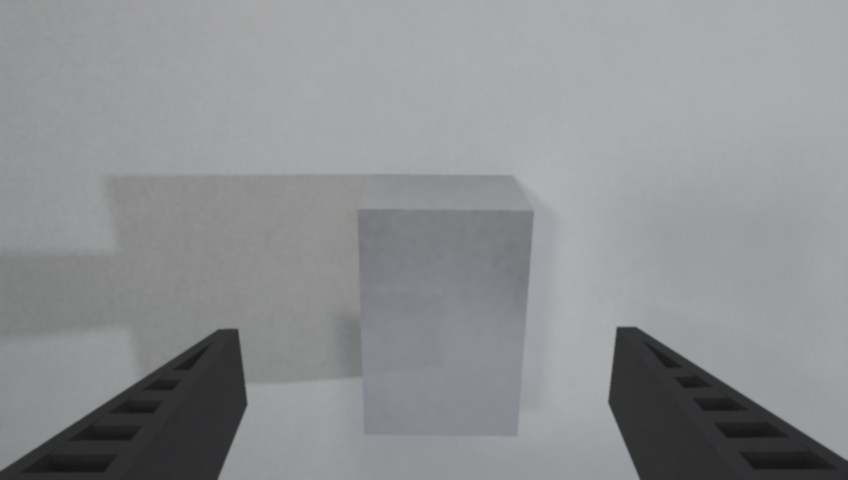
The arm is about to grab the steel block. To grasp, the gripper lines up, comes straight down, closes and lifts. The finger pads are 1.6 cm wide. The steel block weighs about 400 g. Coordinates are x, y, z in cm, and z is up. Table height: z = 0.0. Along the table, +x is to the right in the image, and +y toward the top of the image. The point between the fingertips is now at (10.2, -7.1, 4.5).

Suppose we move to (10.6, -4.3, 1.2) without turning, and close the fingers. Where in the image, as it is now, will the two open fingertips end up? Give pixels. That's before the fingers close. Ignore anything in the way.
(291, 173) and (600, 171)

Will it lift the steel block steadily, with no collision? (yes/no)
yes
